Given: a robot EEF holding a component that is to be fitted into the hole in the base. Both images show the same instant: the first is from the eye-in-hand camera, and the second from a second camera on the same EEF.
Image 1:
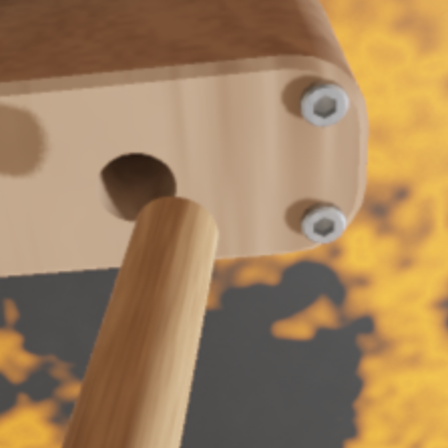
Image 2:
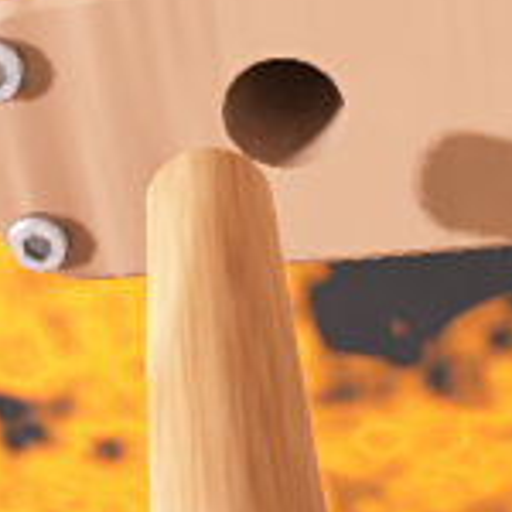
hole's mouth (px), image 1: [136, 188]
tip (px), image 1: [176, 232]
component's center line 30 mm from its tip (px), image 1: [124, 433]
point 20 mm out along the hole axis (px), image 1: [132, 287]
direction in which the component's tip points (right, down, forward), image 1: [0.18, -0.55, 0.81]
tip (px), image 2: [209, 203]
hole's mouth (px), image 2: [283, 113]
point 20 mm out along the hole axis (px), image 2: [262, 247]
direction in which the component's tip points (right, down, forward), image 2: [-0.14, -0.51, 0.85]
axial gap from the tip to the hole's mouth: 11.8 mm
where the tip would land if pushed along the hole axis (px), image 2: [227, 130]
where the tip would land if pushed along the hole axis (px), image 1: [174, 178]
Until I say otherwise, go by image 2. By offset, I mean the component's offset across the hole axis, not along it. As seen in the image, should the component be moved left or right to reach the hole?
Right
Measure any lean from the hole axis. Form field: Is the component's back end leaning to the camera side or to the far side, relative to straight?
The back end leans 2° to the camera side.
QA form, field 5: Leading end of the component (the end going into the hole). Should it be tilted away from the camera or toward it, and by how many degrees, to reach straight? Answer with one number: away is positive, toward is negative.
-2°
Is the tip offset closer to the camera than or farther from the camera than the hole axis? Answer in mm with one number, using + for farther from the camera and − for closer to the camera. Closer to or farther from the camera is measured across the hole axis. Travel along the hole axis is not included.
+2.4
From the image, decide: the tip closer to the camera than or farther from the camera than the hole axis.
farther
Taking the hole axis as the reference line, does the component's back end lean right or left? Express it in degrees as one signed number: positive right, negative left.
+9
